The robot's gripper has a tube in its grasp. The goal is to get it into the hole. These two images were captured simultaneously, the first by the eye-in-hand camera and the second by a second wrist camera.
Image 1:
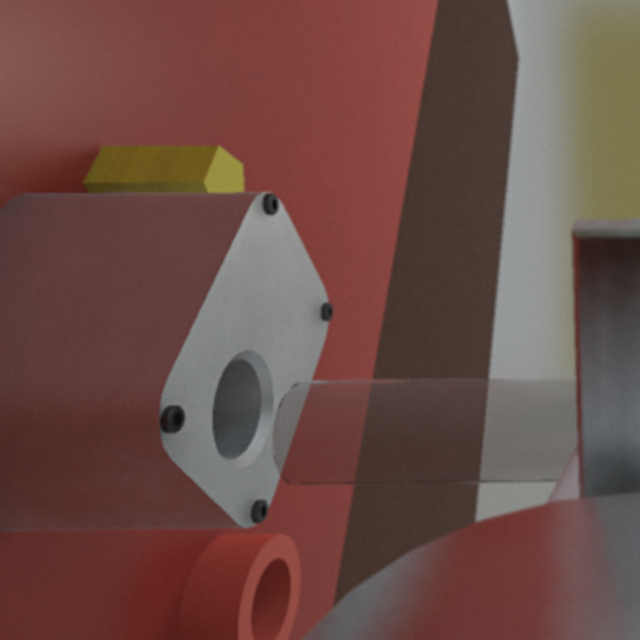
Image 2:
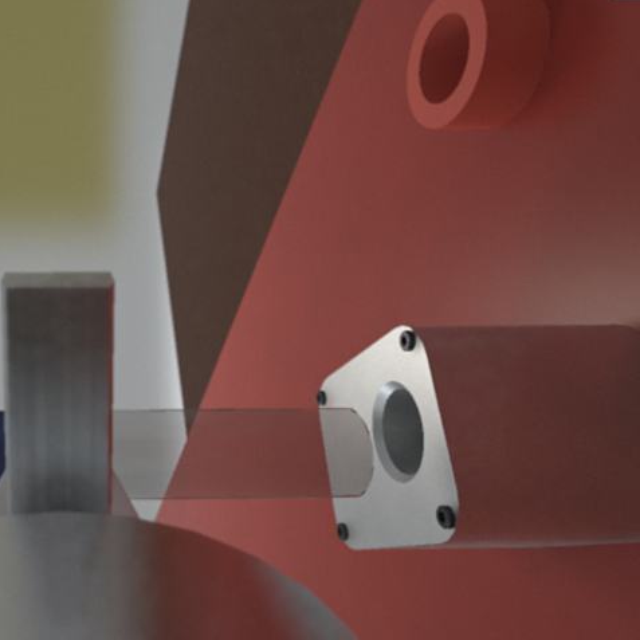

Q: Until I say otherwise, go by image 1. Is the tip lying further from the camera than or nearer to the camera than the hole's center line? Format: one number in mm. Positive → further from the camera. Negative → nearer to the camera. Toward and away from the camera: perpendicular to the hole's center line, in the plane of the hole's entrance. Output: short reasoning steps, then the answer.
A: Image 1: tip at (294, 432), hole at (245, 408)
Image 2: tip at (354, 451), hole at (396, 431)
Let g be the gap along the axis, d the offset away from image 1's camera, and s the offset downward in image 1
s ≈ 5.3 mm
In image 1 it looks 9.7 mm out along the axis: 0.89 g + 0.46 d - 0.01 s = 9.7
In image 2 it looks 4.9 mm across the axis (down is positive): -0.76 d - 0.65 s = 4.9
Solving: g = 16.6 mm, d = -11.0 mm
Answer: -11.0

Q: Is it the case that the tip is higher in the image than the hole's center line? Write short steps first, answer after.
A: Tip at (294, 432), hole at (245, 408)
Gap along the axis ≈ 16.6 mm
Pushed straight in, it lands at (216, 433)
Its miss has a component of 24.5 px toward the bottom of the picture
Scale that way ≈ 4.62 px/mm
Offset = 24.5 / 4.62 = 5.3 mm
Answer: No

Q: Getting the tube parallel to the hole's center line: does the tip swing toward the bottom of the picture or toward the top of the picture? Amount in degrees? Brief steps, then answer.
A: Tip at (294, 432)
50 mm back along its center line: (528, 429)
If it were straight, that would be at (528, 429)
The difference has a component of 0.0 px toward the bottom of the picture
At about 4.75 px/mm, that's 0.0 / 4.75 = 0.0 mm
Its rear end leans asin(0.0 / 50) = 0° that way
Answer: 0°
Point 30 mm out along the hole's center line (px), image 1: (376, 407)
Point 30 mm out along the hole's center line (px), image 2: (284, 432)
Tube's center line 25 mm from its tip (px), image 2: (254, 452)
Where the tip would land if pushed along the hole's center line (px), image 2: (421, 451)

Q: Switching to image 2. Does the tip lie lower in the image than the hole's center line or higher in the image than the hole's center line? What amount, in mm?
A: 5.1 mm lower

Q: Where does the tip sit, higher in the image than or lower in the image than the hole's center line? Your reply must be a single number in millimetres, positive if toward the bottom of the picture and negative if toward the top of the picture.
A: 5.1
